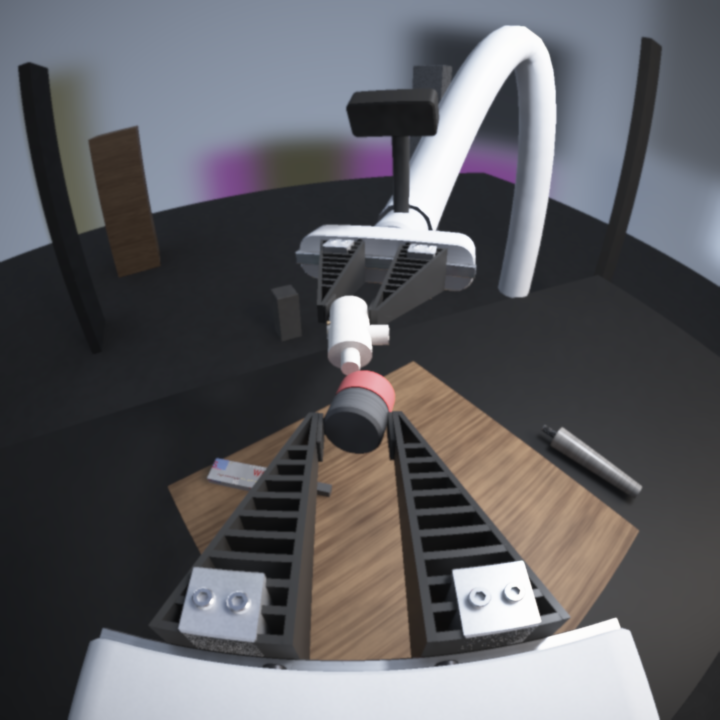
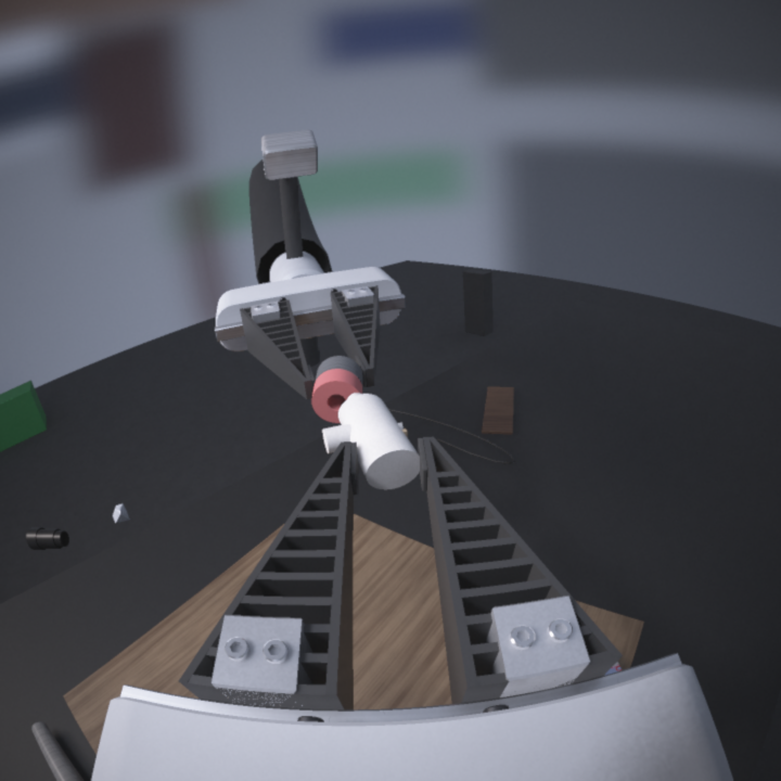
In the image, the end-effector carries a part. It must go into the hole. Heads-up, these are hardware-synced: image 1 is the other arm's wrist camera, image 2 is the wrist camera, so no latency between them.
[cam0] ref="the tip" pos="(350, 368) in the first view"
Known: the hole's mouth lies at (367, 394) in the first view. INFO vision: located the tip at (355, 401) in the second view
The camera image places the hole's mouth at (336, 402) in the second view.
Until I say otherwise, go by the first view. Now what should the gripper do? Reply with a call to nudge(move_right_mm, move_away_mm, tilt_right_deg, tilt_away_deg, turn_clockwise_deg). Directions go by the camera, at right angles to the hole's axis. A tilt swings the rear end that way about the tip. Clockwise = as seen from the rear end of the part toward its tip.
nudge(10.6, 2.3, 17, -1, 0)
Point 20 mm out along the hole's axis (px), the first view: (377, 368)
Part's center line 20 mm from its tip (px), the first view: (349, 341)
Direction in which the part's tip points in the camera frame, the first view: [0.04, 0.59, -0.80]
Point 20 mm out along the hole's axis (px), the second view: (334, 430)
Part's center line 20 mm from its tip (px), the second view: (369, 424)
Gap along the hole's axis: 8.3 mm
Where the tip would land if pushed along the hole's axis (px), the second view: (356, 390)
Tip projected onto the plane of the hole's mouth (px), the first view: (344, 379)
